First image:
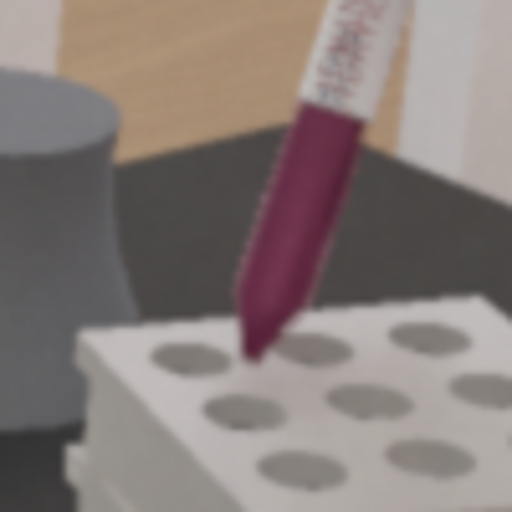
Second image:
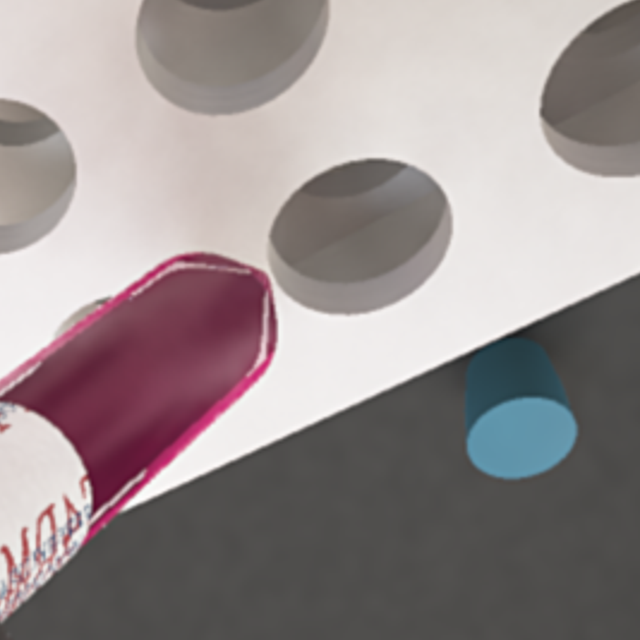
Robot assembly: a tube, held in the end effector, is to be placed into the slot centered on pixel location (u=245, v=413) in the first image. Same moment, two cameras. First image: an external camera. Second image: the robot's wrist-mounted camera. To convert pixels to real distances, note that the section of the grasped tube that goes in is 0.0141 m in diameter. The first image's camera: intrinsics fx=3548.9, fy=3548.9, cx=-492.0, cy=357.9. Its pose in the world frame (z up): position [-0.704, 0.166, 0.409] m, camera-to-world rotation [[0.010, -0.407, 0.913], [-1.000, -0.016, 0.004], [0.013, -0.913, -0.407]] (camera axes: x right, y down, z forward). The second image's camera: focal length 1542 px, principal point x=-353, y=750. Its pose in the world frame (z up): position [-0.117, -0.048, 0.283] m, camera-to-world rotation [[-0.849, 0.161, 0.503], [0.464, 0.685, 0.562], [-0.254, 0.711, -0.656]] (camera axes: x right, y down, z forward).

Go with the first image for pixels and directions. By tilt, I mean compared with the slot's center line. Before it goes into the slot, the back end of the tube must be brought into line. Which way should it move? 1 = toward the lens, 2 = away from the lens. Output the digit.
1
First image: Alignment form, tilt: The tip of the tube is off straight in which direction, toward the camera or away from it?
The tip is off straight by 21.5° toward the camera.
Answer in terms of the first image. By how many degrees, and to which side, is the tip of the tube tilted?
12.4° to the left
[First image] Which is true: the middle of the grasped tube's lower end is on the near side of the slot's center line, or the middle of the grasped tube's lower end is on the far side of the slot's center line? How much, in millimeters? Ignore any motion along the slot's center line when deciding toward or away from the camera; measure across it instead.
far side, 9.4 mm
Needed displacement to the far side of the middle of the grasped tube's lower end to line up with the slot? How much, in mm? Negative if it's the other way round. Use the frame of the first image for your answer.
-9.4
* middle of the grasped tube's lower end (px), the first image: x=248, y=364
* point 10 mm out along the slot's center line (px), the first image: x=250, y=363
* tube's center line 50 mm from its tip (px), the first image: x=335, y=108
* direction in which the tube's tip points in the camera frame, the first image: [-0.30, 0.95, 0.10]
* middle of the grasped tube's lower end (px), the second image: x=253, y=286
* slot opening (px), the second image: x=358, y=240
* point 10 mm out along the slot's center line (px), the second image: x=363, y=294
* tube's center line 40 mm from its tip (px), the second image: x=61, y=443
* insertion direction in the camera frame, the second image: [0.25, -0.71, 0.66]
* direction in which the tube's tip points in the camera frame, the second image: [0.62, -0.50, 0.61]
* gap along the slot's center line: 5.7 mm
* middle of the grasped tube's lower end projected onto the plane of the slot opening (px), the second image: x=252, y=256
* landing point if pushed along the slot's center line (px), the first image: x=245, y=392
